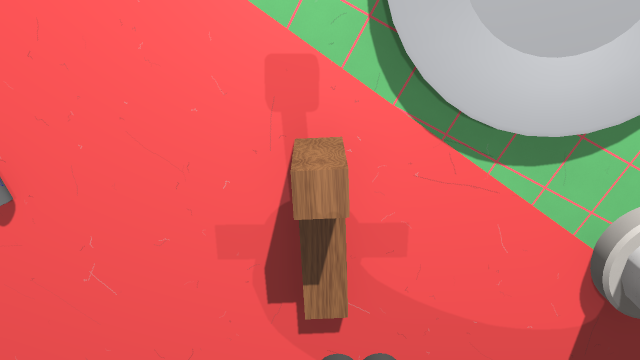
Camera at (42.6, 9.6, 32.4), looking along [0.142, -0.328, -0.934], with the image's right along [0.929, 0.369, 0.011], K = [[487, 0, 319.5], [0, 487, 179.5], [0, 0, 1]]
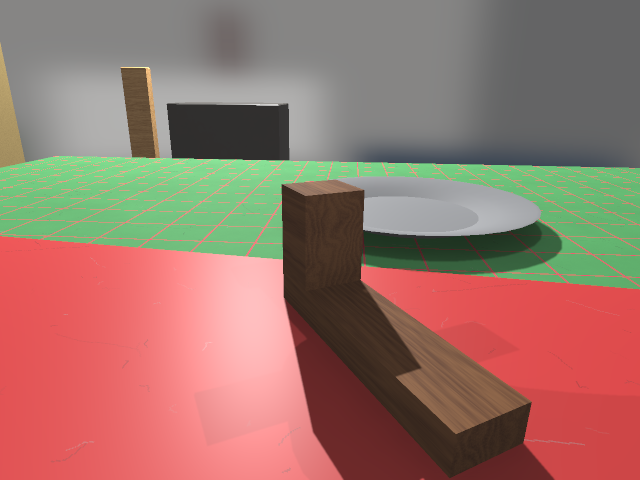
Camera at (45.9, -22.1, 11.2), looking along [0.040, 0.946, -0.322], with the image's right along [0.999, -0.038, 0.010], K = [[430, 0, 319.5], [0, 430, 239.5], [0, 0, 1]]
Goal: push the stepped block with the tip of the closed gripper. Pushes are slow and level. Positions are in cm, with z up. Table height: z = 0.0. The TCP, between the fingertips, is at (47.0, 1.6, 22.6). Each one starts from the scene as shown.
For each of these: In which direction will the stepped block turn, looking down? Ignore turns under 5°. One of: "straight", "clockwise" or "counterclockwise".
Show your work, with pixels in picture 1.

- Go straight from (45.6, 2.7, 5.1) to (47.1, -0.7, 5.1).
Center of mass: (321, 213)
Path: (317, 132) to (320, 192)
The line of the push goes through the center of mass.
That leaves almost no lever to turn it.
Answer: straight

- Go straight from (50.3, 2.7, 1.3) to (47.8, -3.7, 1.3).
Center of mass: (321, 213)
Path: (384, 142) to (313, 211)
Looking along the push, its line passes 0.3 cm right of the center of mass.
The fingertip meets that side 44° from head-on, so it slides along it, and the force ends up right of the center of mass.
That turns it counterclockwise.
Answer: counterclockwise

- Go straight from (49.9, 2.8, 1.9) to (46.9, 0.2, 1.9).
Center of mass: (321, 213)
Path: (380, 141) to (321, 160)
Looking along the push, its line passes 3.5 cm right of the center of mass.
Pushing on the right turns it counterclockwise.
Answer: counterclockwise
